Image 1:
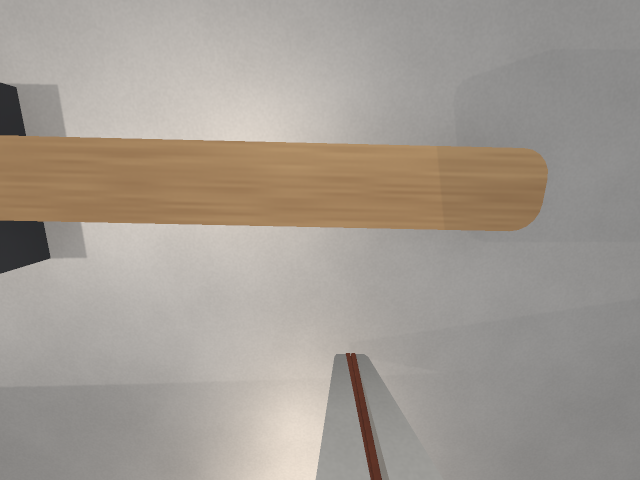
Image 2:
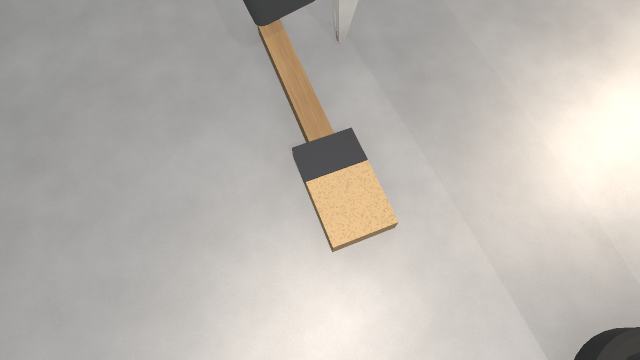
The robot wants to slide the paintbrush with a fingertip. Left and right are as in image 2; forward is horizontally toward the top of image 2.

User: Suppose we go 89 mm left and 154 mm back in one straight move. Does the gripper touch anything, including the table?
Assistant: Yes
